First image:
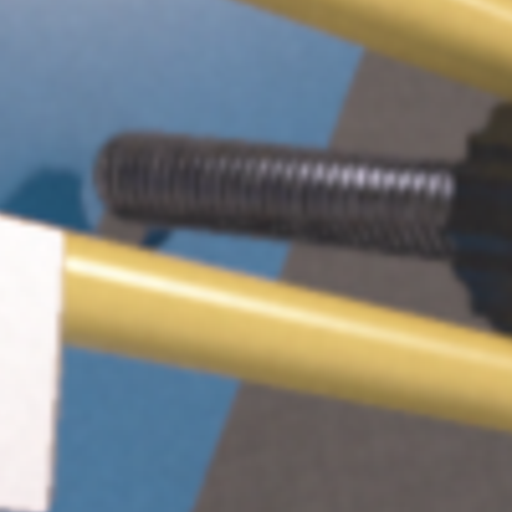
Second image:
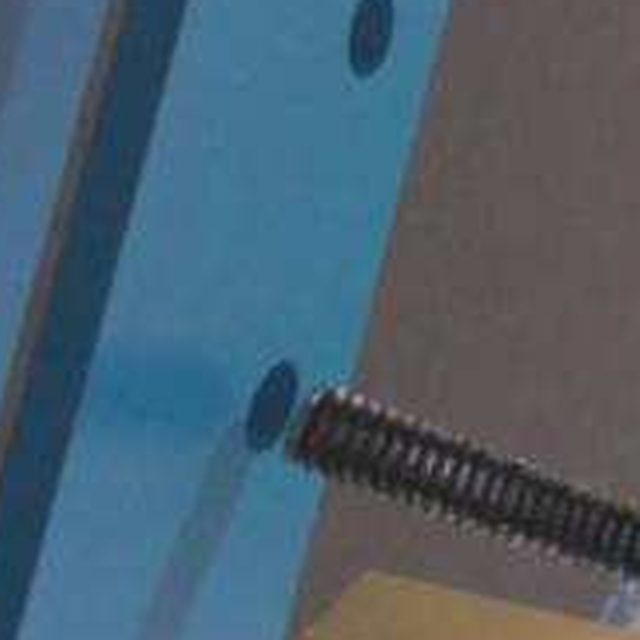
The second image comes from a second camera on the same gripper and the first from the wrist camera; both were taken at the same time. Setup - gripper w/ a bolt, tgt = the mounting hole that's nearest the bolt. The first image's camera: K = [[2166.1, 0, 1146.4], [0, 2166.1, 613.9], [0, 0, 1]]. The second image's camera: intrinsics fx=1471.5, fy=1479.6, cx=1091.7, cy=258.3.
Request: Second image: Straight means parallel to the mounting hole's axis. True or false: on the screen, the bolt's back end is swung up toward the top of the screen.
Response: False
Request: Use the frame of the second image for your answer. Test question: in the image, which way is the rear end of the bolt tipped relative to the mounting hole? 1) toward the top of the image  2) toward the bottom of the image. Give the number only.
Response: 2
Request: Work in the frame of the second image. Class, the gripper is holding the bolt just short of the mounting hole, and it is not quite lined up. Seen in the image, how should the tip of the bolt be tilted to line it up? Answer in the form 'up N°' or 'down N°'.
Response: down 8°
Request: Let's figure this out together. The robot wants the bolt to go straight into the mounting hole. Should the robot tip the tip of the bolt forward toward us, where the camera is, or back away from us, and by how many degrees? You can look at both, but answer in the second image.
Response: Back away from us, 8 degrees.
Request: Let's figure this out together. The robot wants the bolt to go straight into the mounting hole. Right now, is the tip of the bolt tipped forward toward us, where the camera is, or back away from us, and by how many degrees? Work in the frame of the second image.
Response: Forward toward us, 8 degrees.
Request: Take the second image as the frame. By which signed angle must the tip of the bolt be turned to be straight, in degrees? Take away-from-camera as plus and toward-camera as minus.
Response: +8°
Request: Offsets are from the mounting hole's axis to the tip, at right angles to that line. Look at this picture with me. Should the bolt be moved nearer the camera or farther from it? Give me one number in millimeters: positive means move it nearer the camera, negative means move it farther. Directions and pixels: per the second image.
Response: -3 mm
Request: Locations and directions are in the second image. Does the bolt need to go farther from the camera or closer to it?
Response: Farther from the camera, by 3 mm.
